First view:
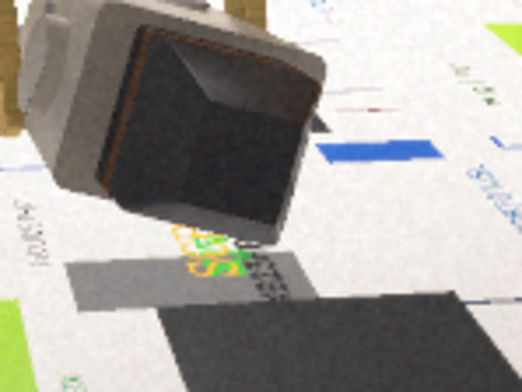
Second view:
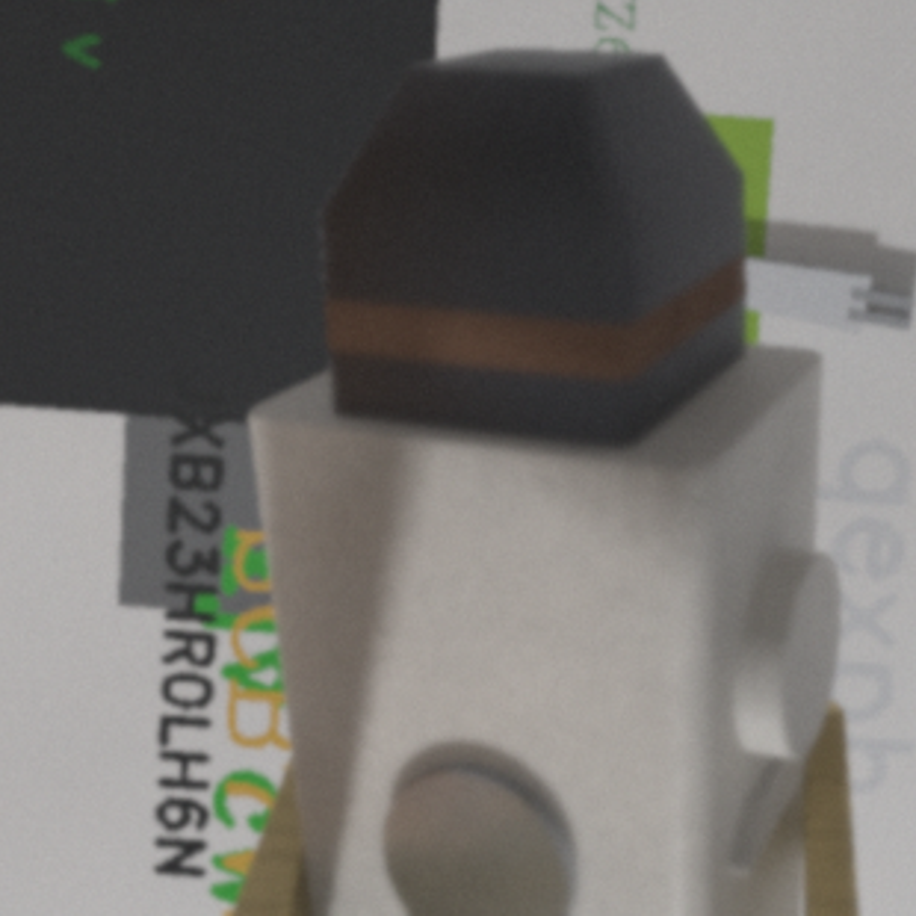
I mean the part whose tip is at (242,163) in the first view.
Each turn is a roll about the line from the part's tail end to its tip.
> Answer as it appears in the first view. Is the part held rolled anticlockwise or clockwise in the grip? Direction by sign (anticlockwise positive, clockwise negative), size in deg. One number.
-17
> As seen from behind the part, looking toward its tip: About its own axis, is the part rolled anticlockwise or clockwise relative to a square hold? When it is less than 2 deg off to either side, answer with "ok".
Anticlockwise
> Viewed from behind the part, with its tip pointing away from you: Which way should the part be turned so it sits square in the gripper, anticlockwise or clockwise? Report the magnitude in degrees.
Clockwise, 17 deg
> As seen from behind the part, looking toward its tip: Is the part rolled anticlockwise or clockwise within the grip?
Anticlockwise
